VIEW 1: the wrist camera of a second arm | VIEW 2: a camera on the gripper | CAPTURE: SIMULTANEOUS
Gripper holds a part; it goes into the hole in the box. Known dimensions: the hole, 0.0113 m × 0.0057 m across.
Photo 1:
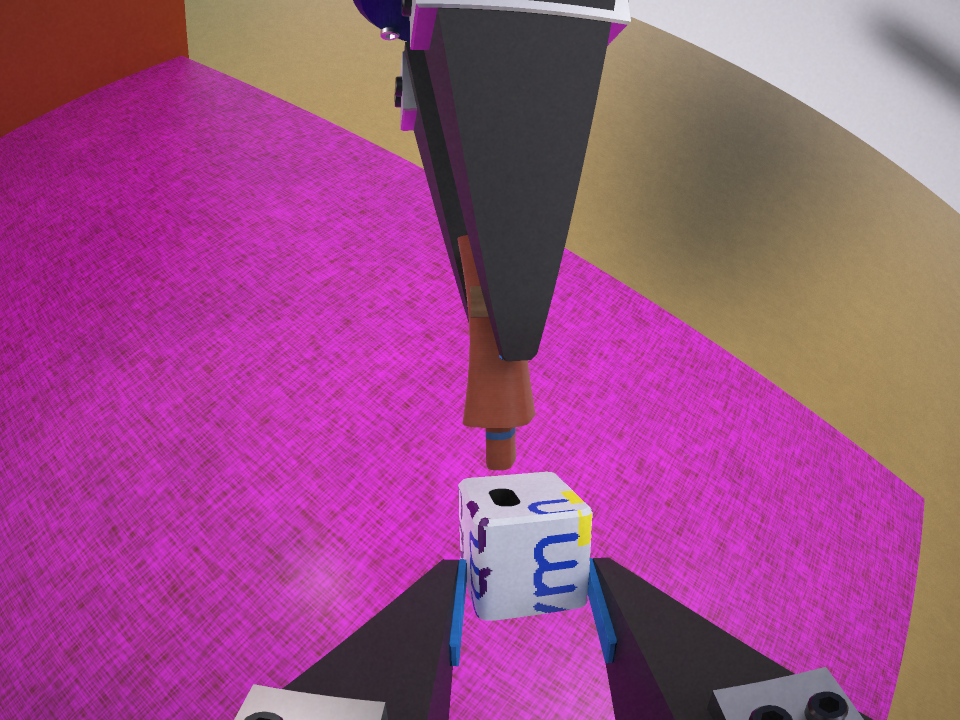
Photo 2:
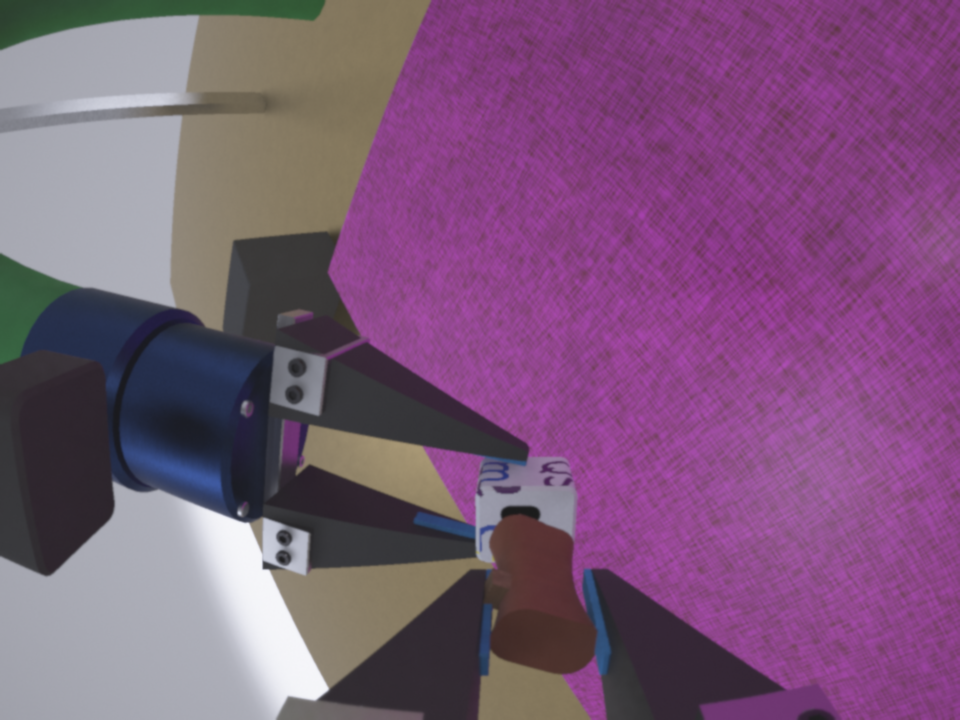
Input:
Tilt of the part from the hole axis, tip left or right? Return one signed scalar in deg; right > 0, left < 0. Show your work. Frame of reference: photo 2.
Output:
Tip at (528, 526)
30 mm back along its center line: (538, 591)
If it were straight, that would be at (532, 591)
The difference has a component of 5.9 px right
At about 4.64 px/mm, that's 5.9 / 4.64 = 1.3 mm
Its tail end leans asin(1.3 / 30) = 2° that way, so its tip points left
=> -2
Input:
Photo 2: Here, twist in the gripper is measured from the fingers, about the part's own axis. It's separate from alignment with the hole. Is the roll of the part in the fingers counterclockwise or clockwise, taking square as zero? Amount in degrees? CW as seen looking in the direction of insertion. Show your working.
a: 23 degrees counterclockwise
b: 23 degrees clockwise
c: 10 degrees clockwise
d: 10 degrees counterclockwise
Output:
Across its tip, its midline runs from (511, 519) to (546, 532)
Square in the fingers, that would run from (509, 526) to (548, 525)
So it's rolled about 23° clockwise
=> b
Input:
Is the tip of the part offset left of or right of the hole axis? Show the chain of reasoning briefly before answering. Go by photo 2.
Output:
Tip at (528, 526), hole at (520, 514)
Gap along the axis ≈ 6.9 mm
Pushed straight in, it lands at (528, 514)
Its miss has a component of 7.8 px right
Scale that way ≈ 3.61 px/mm
Offset = 7.8 / 3.61 = 2.2 mm
=> Right
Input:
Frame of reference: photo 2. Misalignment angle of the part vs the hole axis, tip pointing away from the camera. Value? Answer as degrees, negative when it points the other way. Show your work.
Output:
If it were straight, the part would be seen about 29° from end-on
It's seen about 29° from end-on
Its tail end leans 29 - 29 = 0°
=> 0
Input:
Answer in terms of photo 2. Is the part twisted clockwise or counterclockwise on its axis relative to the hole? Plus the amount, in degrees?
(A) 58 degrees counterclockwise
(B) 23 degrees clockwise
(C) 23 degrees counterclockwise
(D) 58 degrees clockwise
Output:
B
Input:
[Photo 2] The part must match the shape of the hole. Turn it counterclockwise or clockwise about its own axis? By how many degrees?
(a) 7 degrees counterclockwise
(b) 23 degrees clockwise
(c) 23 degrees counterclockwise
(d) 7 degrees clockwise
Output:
c
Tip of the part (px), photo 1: (501, 464)
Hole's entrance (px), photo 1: (504, 497)
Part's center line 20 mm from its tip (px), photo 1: (499, 372)
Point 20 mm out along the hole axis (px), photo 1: (503, 406)
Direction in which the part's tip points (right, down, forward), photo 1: [0.03, 1.00, 0.07]
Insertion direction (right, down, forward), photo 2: [0.06, -0.19, 0.98]
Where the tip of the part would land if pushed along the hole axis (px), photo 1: (501, 493)
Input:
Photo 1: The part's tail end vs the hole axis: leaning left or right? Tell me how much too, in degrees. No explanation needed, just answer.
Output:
0 degrees
